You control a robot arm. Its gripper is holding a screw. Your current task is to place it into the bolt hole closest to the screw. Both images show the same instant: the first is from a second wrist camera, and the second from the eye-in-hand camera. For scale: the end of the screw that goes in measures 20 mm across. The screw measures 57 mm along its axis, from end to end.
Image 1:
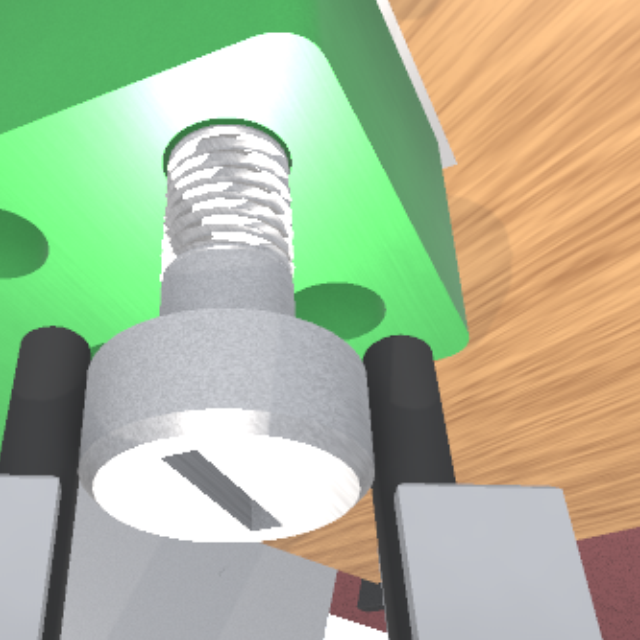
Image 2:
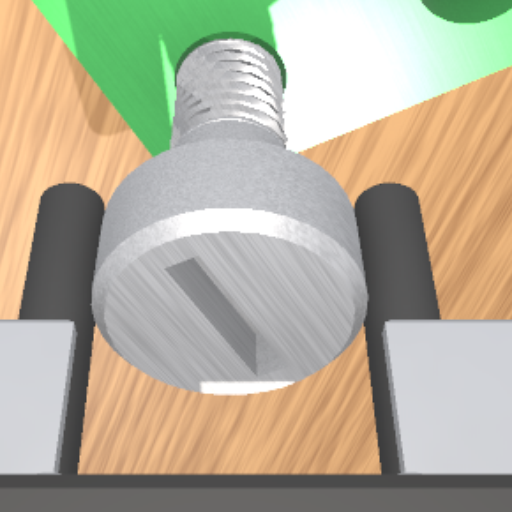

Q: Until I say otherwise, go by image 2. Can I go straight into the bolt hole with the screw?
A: Yes. It's lined up and straight, so push it straight in.
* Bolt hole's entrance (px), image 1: (227, 164)
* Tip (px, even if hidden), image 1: (228, 165)
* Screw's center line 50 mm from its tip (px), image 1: (226, 445)
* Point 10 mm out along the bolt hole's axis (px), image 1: (226, 212)
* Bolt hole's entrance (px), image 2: (230, 80)
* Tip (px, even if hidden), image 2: (229, 81)
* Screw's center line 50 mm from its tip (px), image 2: (229, 282)
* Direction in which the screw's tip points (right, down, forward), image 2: [0.00, -0.65, 0.76]
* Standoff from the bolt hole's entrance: 0.1 mm
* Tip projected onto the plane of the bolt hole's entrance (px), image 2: (229, 80)
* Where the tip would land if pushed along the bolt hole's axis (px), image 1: (228, 164)
